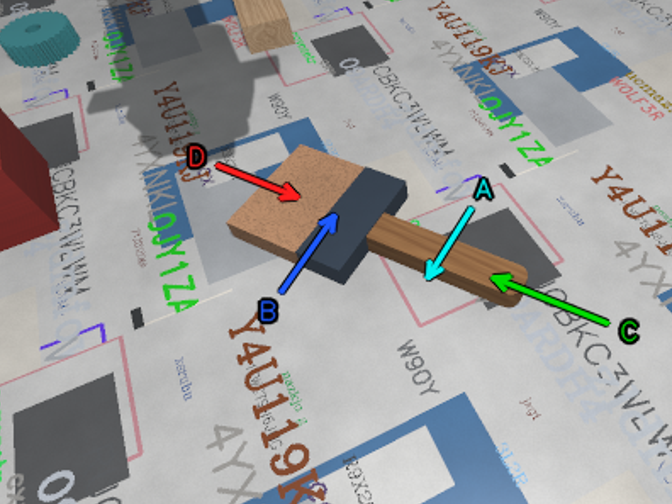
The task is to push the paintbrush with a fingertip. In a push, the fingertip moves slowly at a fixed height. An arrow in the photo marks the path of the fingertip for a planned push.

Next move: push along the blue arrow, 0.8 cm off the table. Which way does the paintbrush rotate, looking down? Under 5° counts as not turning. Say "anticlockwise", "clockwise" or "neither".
clockwise

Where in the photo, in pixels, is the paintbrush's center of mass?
(357, 223)

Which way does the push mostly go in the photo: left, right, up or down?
up

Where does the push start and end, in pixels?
From (281, 291) to (334, 216)
